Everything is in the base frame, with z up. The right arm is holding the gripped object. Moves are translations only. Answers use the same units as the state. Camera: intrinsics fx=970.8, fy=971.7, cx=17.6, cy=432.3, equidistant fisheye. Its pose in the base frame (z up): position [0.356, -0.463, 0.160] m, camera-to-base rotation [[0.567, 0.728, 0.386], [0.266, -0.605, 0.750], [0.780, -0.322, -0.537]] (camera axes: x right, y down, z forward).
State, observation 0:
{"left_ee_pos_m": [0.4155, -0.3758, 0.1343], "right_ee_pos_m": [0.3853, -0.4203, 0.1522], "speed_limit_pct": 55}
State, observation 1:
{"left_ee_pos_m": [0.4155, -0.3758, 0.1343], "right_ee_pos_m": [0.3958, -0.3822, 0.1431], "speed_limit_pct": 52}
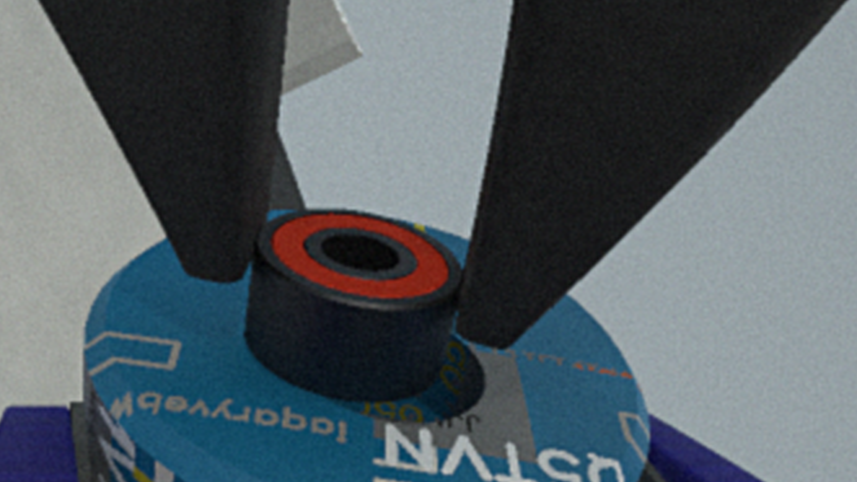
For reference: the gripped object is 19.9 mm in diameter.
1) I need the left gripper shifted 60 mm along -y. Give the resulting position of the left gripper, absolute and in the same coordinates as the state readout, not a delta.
[0.4155, -0.4358, 0.1343]
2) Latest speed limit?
52%
